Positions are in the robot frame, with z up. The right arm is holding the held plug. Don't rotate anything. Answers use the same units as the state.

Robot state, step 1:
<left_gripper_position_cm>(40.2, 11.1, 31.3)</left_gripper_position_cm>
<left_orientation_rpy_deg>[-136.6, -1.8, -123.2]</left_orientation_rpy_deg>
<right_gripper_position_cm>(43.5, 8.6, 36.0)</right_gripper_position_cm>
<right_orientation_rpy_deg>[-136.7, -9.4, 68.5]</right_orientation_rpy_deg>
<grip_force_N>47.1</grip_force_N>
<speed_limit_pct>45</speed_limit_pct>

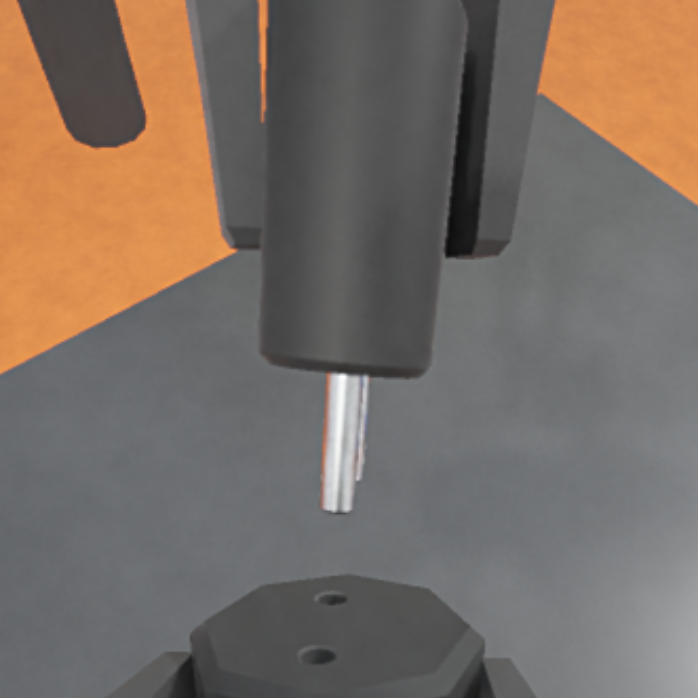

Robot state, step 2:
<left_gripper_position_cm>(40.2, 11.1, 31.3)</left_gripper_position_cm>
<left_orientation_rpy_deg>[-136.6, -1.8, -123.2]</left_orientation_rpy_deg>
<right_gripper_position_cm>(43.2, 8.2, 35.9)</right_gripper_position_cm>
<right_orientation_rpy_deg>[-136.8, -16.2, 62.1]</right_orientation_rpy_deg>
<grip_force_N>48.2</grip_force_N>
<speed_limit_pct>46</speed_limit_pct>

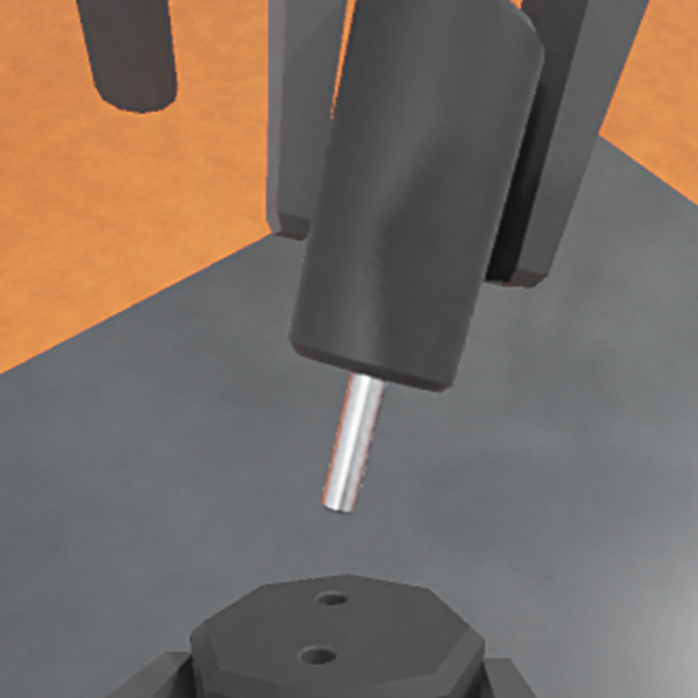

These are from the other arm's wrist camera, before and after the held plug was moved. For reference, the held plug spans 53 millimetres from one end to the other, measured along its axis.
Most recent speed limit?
46%

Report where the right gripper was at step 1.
(43.5, 8.6, 36.0)
